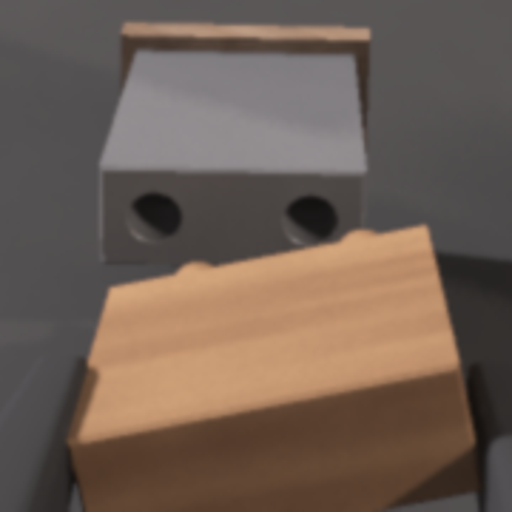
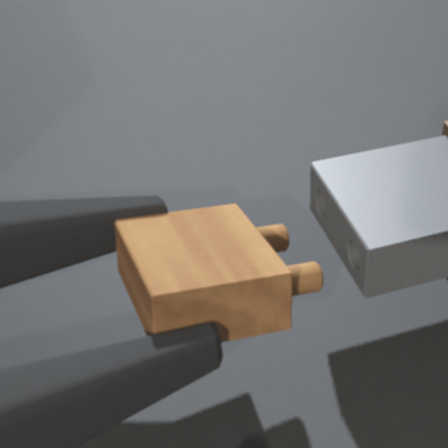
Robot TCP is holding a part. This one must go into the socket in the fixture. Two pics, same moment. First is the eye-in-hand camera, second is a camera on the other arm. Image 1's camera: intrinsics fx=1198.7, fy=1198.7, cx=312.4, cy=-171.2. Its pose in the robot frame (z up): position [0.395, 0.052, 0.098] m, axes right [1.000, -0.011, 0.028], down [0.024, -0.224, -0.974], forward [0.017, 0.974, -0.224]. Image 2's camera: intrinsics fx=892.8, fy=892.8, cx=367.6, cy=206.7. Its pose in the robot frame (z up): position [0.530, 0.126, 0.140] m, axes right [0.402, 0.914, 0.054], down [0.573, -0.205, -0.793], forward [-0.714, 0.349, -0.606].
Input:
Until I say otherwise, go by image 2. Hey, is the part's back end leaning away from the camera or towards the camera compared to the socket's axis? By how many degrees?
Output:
Towards, 4 degrees
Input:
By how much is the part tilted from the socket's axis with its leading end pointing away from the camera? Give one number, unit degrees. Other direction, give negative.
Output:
4
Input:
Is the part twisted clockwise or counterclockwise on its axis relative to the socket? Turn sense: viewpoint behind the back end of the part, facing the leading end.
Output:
Counterclockwise
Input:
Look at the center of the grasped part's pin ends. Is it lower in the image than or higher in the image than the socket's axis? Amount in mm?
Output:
Lower, 4 mm
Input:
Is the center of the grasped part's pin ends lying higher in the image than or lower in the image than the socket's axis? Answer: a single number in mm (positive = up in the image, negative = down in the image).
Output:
-4
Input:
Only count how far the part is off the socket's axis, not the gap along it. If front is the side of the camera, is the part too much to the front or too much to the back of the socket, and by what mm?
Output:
Too much to the front, 5 mm.
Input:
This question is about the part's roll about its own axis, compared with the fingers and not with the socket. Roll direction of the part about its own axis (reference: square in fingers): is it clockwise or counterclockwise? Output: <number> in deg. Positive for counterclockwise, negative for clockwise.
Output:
13
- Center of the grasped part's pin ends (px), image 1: (280, 268)
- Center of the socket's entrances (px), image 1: (232, 219)
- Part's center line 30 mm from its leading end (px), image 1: (277, 429)
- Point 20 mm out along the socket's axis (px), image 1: (222, 318)
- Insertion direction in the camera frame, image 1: [-0.01, -0.22, 0.97]
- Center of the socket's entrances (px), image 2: (336, 228)
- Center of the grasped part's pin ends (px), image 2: (301, 255)
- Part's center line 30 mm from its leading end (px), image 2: (160, 278)
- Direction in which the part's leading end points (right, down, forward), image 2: [0.90, -0.13, 0.41]
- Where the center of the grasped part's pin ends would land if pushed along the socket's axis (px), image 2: (346, 245)
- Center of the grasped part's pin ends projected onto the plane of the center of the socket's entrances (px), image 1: (282, 220)
